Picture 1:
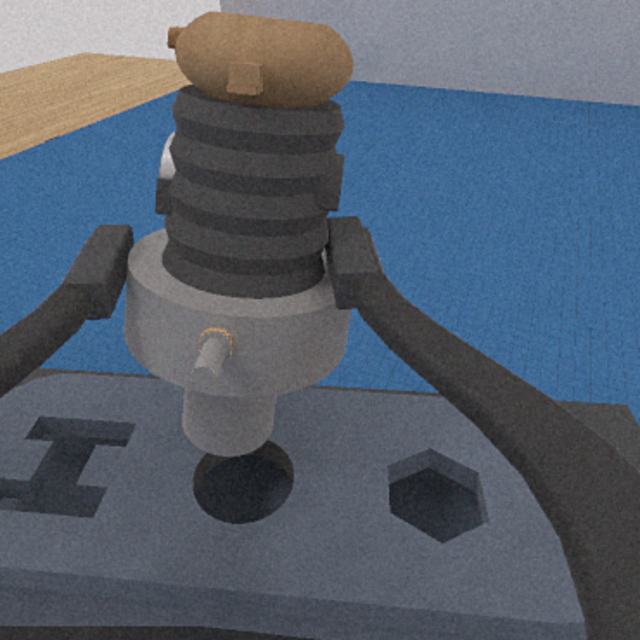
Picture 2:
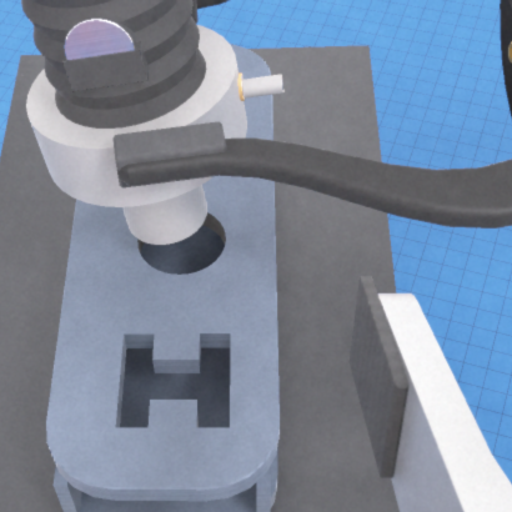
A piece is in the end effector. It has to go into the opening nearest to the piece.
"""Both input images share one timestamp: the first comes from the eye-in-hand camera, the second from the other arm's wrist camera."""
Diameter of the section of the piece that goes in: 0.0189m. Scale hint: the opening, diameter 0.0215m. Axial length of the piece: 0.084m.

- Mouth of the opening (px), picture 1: (243, 476)
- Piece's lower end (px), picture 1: (227, 425)
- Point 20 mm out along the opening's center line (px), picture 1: (238, 402)
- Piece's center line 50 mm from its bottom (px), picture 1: (250, 198)
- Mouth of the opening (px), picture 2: (181, 239)
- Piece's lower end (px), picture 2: (168, 217)
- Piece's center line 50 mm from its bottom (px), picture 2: (114, 25)
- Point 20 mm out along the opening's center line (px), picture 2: (175, 182)
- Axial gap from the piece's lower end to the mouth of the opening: 11.6 mm
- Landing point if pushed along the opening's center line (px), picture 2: (171, 250)
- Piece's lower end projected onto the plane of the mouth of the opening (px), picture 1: (230, 466)
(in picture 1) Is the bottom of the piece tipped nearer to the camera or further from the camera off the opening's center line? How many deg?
Nearer, 6 deg
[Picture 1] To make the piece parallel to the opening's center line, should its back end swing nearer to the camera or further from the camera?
Nearer
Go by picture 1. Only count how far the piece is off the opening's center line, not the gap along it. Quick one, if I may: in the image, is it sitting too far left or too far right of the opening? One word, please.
left
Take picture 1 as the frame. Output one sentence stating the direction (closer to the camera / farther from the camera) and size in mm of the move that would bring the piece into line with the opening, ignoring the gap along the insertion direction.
Move it 3.0 mm closer to the camera.
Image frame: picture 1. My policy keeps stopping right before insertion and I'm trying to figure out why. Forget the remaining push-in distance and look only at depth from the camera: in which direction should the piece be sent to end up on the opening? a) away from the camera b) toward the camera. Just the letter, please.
b
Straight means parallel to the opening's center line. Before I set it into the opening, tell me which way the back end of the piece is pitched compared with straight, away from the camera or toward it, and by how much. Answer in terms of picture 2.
Away from the camera by 8°
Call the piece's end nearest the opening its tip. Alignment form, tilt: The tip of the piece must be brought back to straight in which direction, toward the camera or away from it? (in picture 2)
The tip must be brought back 8° away from the camera.
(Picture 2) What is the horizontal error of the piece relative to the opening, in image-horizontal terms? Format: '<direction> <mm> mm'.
left 2.6 mm
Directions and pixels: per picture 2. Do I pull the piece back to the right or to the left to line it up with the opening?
right
